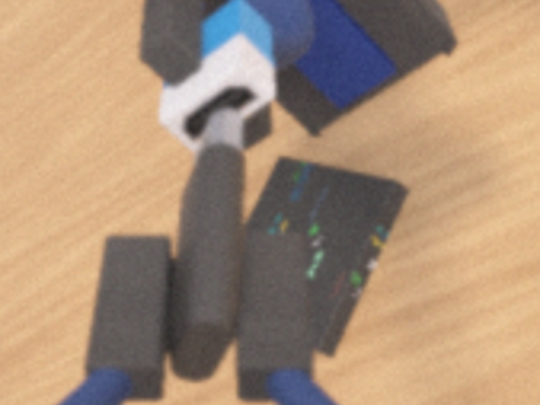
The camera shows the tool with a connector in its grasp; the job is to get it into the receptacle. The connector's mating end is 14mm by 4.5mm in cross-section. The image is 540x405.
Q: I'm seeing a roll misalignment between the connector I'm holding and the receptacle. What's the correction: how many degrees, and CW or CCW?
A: 31° CW
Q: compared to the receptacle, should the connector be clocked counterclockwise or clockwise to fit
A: clockwise
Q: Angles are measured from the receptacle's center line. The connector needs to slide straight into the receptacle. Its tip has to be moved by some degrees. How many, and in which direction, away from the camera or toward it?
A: 4 degrees, away from the camera.
